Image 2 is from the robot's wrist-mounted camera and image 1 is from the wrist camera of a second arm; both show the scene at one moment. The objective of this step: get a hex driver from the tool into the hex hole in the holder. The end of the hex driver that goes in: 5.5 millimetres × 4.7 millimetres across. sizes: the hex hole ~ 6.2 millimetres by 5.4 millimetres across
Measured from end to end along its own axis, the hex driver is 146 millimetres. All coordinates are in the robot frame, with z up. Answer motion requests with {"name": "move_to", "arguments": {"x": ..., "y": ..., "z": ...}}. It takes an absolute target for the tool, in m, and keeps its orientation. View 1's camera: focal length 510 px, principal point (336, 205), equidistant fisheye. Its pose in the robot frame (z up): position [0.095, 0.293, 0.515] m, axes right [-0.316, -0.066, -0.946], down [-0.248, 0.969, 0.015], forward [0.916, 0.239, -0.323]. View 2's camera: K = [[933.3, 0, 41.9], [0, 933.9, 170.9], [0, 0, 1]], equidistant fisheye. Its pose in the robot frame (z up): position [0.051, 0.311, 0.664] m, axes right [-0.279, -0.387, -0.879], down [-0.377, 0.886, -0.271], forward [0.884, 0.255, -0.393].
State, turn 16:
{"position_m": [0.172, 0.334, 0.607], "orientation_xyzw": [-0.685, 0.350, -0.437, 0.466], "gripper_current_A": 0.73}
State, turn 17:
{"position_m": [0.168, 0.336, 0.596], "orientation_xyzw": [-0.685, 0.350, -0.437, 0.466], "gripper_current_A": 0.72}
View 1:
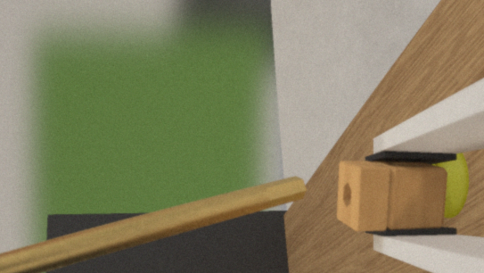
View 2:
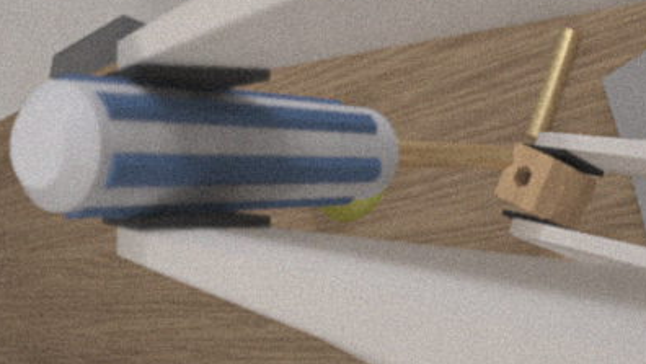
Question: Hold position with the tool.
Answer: {"name": "move_to", "arguments": {"x": 0.168, "y": 0.336, "z": 0.596}}
